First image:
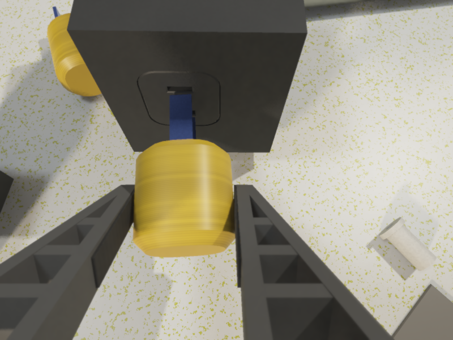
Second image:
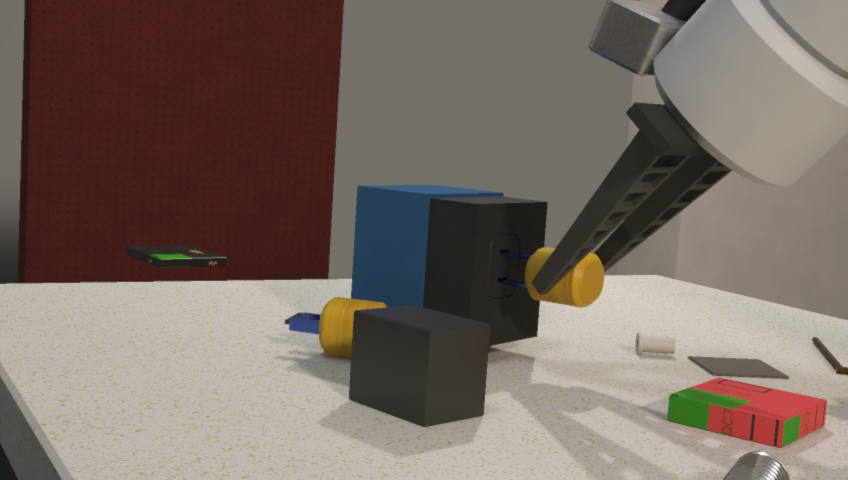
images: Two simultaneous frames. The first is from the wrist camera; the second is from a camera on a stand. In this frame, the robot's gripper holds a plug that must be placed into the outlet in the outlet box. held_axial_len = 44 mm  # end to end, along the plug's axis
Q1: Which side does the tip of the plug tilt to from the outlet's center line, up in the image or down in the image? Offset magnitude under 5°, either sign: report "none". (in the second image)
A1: none
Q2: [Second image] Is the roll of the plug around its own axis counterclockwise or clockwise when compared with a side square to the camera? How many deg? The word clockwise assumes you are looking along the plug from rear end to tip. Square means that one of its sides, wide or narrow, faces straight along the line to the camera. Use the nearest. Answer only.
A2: 10° counterclockwise
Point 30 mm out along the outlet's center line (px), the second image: (559, 275)
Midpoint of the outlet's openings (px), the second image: (504, 266)
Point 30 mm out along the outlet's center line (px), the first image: (176, 195)
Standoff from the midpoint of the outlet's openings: 1.4 mm
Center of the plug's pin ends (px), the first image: (183, 107)
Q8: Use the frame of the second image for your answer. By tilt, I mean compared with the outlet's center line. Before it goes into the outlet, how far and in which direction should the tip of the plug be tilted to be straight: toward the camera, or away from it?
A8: 4° away from the camera
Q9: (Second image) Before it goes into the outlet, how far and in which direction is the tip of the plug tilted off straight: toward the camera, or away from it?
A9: 4° toward the camera
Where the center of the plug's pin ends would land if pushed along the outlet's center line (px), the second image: (504, 267)
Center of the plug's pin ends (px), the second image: (507, 268)
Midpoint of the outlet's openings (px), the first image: (181, 102)
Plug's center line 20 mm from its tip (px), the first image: (184, 166)
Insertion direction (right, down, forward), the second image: [-0.77, -0.12, 0.63]
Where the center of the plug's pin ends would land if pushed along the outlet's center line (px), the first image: (183, 103)
